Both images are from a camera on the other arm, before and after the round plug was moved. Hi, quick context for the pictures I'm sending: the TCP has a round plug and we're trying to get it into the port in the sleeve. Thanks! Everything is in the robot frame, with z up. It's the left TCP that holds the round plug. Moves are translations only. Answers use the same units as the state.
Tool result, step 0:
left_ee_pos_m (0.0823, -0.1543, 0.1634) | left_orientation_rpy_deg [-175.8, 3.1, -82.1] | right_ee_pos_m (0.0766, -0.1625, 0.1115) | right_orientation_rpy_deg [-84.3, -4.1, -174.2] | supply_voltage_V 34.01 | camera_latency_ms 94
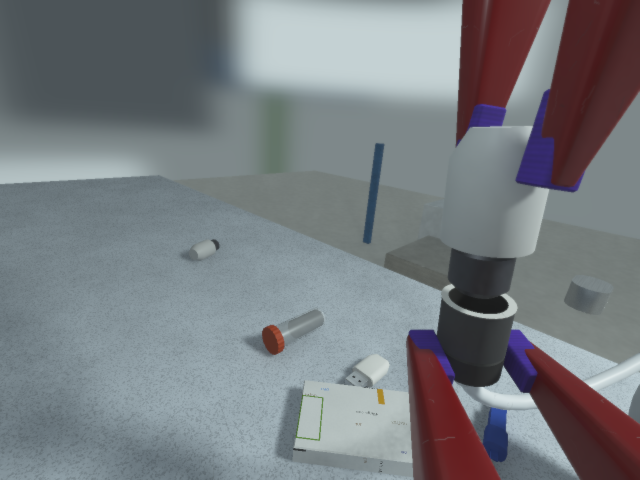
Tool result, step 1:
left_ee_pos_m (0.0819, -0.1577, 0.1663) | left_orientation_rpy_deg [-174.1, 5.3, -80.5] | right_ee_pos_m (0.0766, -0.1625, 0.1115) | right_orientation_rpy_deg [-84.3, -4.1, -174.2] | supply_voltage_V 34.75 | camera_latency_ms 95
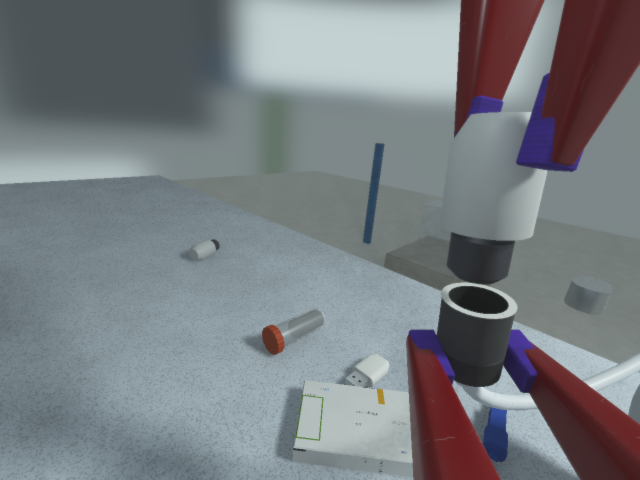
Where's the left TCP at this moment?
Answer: (0.0819, -0.1577, 0.1663)
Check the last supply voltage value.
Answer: 34.75 V
